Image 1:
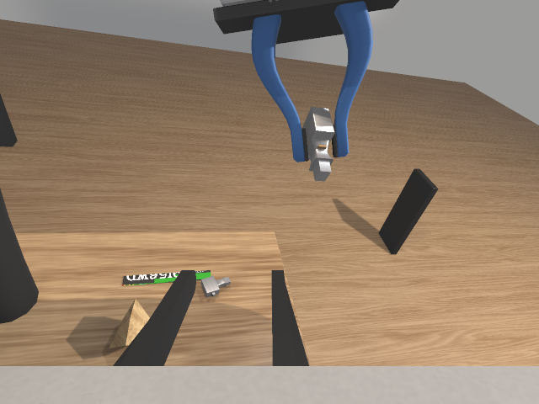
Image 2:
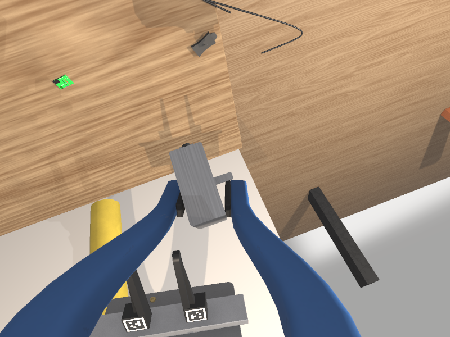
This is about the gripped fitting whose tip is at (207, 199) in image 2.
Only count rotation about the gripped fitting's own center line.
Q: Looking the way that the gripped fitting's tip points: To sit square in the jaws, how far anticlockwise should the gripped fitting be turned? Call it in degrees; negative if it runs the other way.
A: -19
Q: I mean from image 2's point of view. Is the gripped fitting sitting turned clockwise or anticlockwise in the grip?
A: Anticlockwise
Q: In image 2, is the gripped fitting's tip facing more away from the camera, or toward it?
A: Away
